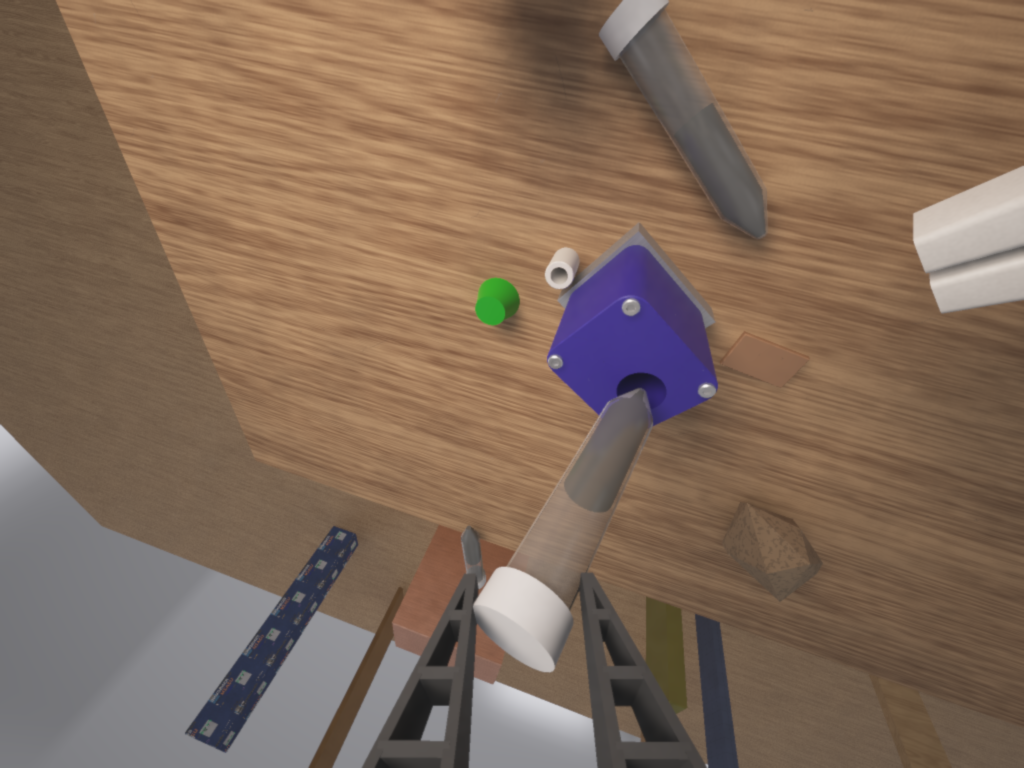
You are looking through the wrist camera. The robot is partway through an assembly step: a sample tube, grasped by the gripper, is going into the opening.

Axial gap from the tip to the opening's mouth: 0.8 mm
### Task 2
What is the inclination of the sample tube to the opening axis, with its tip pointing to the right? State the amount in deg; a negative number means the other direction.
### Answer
+15.2
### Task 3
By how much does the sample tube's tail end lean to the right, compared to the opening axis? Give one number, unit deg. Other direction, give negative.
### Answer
-15.2
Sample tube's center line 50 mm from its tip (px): (599, 470)
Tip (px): (640, 393)
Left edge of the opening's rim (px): (616, 391)
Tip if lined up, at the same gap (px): (640, 393)
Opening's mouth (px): (641, 392)
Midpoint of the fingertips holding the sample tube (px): (528, 580)
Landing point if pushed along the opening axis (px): (640, 392)
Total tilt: 15.3 degrees
